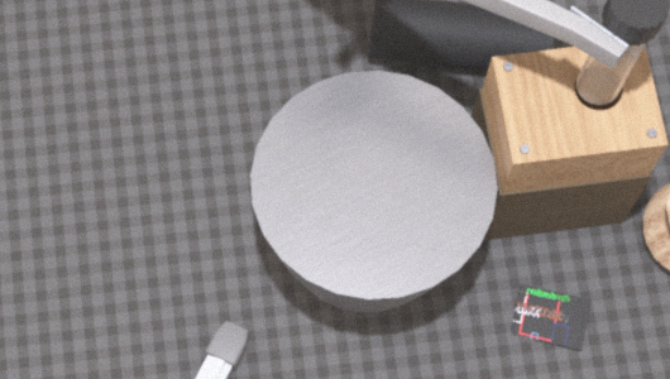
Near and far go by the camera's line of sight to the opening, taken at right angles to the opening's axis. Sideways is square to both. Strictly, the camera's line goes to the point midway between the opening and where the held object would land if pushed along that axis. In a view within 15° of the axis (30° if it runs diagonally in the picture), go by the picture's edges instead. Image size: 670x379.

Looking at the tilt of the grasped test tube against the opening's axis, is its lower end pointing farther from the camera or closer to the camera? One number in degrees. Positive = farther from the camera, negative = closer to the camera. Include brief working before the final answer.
If it were straight, the grasped test tube would be seen about 29° from end-on
It's seen about 30° from end-on
Its back end leans 30 - 29 = 1° farther from the camera, so its lower end points closer to the camera
So: -1
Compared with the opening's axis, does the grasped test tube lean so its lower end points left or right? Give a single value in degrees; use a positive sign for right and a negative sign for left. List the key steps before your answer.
Lower end at (597, 86)
50 mm back along its center line: (628, 24)
If it were straight, that would be at (625, 26)
The difference has a component of 1.8 px right
At about 2.73 px/mm, that's 1.8 / 2.73 = 0.7 mm
Its back end leans asin(0.7 / 50) = 1° that way, so its lower end points left
So: -1
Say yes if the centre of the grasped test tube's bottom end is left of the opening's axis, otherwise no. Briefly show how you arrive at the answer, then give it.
Lower end at (597, 86), opening at (598, 88)
Gap along the axis ≈ 0.4 mm
Pushed straight in, it lands at (597, 86)
Its miss has a component of 2.1 px left
Scale that way ≈ 2.51 px/mm
Offset = 2.1 / 2.51 = 0.8 mm
So: yes
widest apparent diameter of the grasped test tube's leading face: 40 px
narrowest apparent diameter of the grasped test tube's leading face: 35 px
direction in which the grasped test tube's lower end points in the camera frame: [-0.01, 0.32, 0.95]
